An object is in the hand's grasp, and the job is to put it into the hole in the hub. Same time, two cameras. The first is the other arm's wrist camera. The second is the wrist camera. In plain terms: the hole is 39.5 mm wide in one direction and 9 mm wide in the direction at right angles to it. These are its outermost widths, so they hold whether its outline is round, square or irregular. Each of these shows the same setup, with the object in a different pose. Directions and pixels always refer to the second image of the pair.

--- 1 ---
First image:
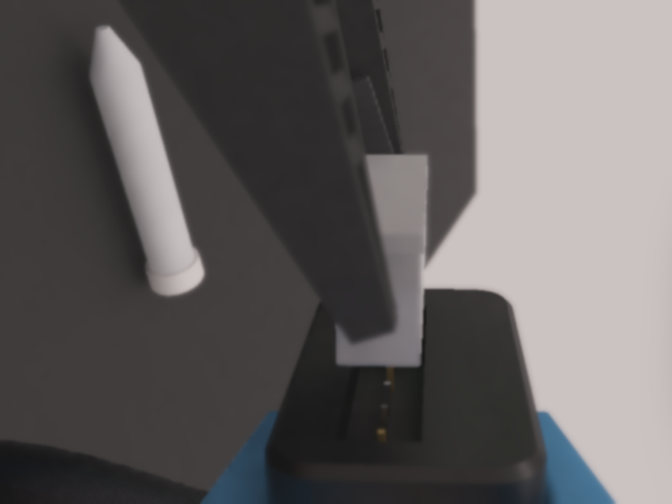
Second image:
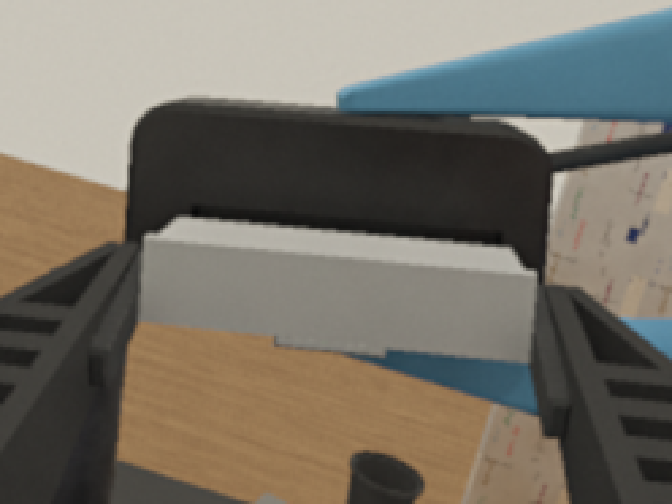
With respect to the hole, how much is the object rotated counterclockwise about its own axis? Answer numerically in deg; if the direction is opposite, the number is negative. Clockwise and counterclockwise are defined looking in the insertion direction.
0

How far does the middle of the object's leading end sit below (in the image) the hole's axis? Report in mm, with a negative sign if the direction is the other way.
0.0

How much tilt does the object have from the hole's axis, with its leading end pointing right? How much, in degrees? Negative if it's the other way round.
0

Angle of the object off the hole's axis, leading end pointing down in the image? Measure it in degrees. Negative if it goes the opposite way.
0
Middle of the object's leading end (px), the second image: [338, 267]
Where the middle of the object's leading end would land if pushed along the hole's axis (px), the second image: [341, 253]

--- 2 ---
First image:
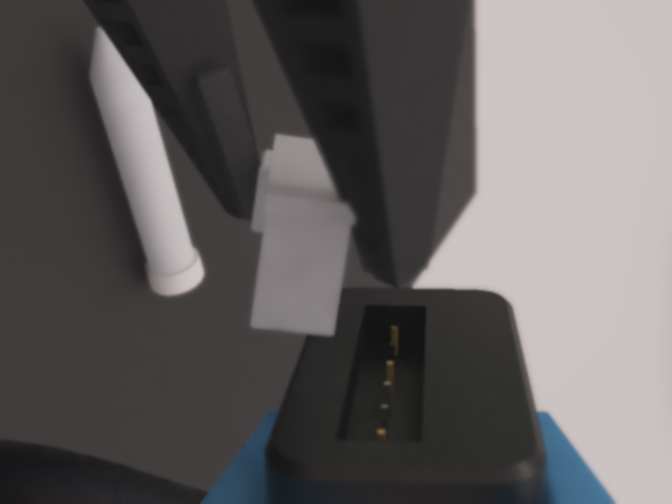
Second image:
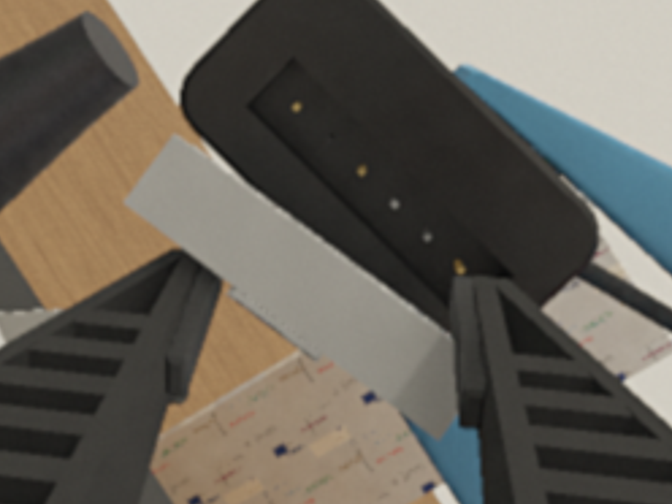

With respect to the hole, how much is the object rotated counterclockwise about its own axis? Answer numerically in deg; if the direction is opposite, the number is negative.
9

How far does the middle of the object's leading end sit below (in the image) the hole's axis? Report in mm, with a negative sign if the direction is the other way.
8.3

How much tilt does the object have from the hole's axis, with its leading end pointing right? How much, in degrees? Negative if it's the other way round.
-4

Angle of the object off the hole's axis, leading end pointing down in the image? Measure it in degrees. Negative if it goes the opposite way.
8
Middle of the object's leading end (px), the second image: [304, 271]
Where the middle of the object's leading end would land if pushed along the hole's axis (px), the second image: [311, 252]

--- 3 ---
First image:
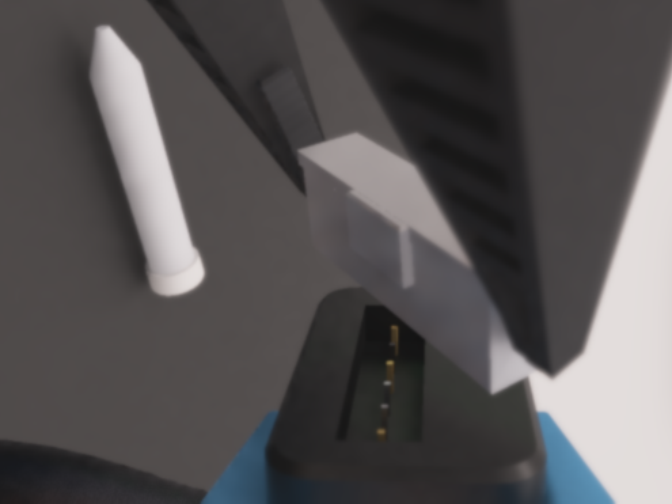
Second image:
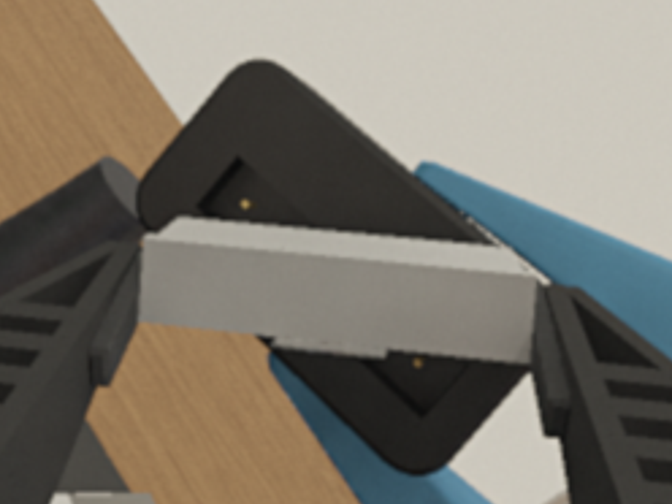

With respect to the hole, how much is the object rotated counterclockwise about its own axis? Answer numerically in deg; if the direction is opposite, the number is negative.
35

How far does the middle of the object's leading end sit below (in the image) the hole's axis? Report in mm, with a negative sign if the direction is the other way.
-2.0

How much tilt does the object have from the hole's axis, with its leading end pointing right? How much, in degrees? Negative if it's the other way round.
-8

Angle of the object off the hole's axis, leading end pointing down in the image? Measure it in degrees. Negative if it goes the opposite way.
-11
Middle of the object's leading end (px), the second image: [338, 267]
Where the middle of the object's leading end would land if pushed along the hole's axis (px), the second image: [351, 265]

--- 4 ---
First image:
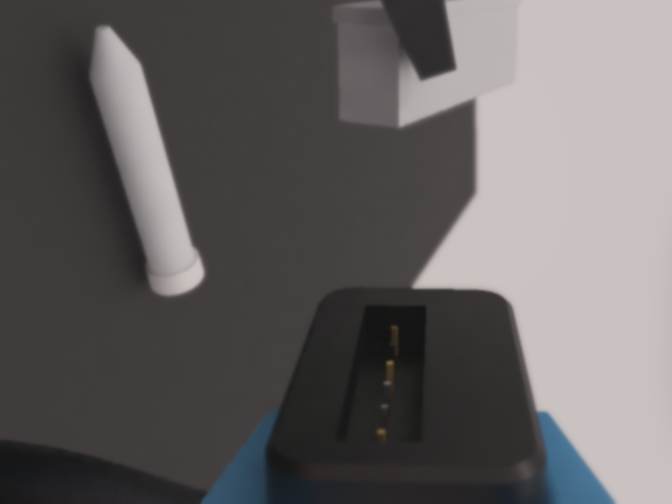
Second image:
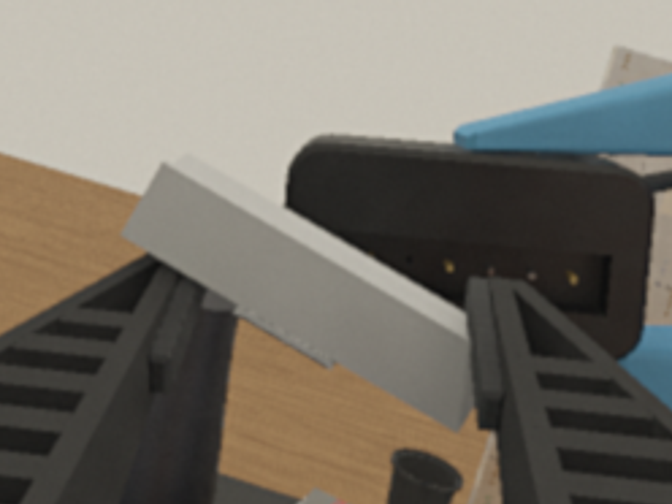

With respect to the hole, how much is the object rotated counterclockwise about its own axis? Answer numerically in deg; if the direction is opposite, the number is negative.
-26

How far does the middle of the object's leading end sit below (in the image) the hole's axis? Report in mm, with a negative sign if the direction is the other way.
-7.4

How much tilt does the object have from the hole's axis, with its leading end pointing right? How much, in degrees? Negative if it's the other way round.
-3

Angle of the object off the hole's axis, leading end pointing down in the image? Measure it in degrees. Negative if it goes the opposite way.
0
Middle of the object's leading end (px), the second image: [312, 265]
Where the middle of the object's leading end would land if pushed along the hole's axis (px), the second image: [327, 220]

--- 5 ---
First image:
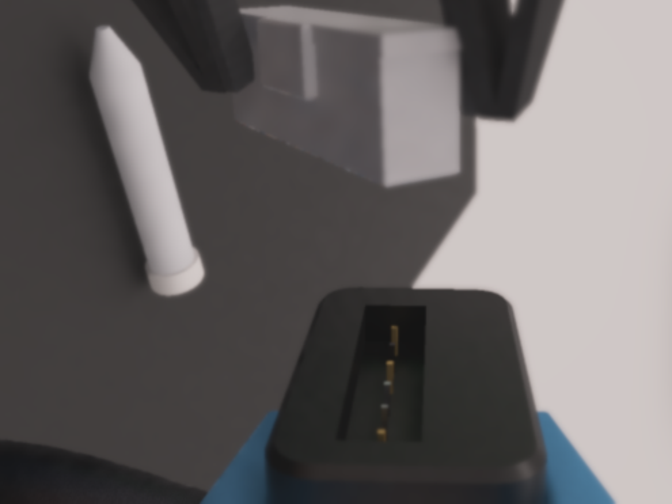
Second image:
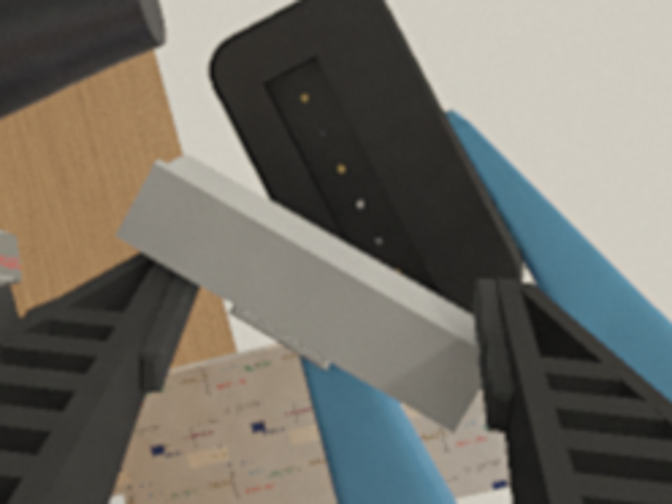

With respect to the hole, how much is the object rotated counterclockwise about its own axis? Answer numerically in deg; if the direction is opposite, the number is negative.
33

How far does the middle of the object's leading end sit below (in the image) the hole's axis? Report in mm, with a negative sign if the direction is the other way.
6.7

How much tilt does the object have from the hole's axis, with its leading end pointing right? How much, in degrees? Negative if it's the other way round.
0

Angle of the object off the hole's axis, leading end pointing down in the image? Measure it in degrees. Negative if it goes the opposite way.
-3
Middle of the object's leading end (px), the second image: [312, 265]
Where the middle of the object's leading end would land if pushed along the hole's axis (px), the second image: [326, 232]

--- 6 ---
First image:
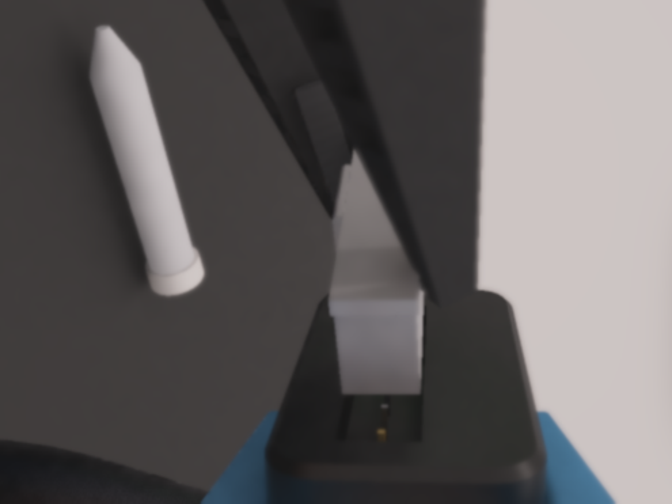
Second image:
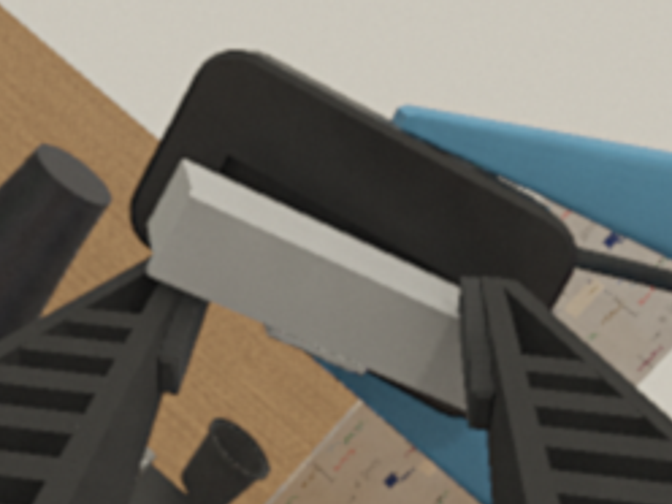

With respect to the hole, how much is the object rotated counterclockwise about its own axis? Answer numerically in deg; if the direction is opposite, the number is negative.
0

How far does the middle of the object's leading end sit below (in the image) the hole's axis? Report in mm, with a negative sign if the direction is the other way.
-2.1

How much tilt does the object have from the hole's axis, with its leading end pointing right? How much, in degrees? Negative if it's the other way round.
-17

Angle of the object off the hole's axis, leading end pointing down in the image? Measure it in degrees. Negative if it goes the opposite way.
-11
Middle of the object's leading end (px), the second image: [312, 257]
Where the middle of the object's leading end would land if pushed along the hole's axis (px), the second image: [317, 243]
